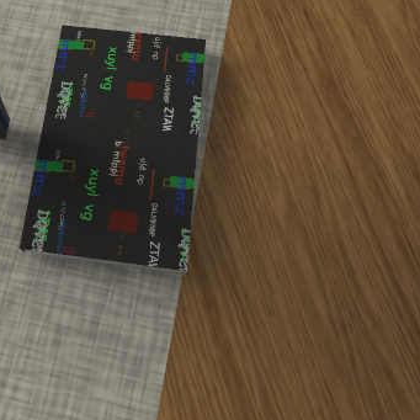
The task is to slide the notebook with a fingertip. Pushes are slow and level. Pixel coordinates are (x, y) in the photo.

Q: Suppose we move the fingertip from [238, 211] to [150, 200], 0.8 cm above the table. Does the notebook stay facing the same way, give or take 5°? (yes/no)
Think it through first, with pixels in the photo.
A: In the photo, it goes mostly left.
The center of mass is at [119, 140].
The push's line passes below the center of mass.
Pushing left, below the center of mass, turns it clockwise.
Answer: no
